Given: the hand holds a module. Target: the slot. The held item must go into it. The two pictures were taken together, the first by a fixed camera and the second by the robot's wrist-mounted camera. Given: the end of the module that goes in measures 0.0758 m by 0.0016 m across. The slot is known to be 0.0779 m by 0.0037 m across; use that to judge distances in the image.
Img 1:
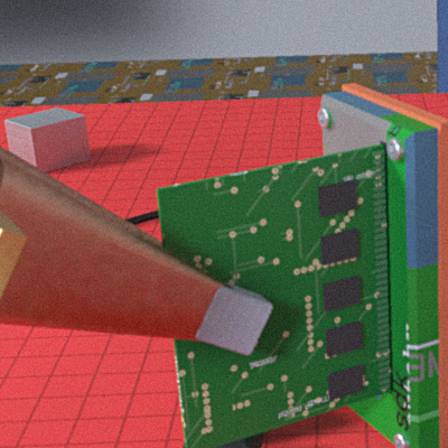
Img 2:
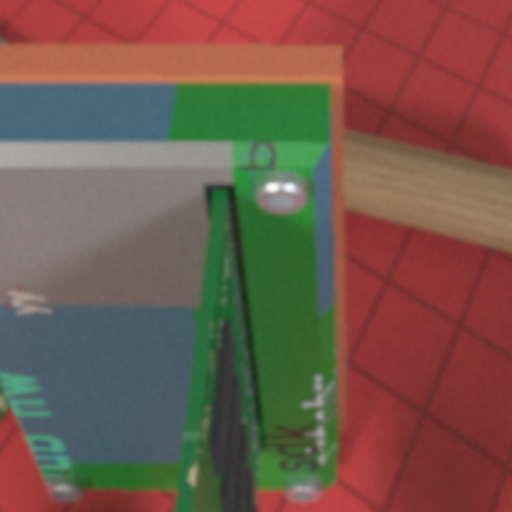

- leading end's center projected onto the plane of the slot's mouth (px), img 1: [387, 273]
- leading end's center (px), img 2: [240, 338]
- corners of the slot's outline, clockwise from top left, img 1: [380, 140], [387, 143], [393, 396], [386, 391]
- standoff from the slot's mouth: 0.1 mm
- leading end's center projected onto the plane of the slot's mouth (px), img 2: [240, 337]
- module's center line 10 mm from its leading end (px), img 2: [232, 429]
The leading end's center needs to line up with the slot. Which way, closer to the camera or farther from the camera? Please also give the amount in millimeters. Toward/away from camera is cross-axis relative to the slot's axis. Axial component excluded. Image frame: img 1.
0.2 mm farther
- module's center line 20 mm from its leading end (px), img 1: [325, 289]
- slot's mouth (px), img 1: [387, 274]
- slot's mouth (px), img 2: [240, 338]
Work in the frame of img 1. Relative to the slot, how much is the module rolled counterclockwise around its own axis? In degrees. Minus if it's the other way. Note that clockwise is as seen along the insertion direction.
0
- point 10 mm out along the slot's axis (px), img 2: [232, 429]
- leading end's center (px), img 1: [386, 273]
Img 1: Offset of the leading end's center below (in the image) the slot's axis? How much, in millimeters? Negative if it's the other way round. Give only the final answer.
-0.2
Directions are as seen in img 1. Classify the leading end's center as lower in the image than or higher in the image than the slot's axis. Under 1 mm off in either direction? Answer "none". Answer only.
none
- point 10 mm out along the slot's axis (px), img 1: [356, 282]
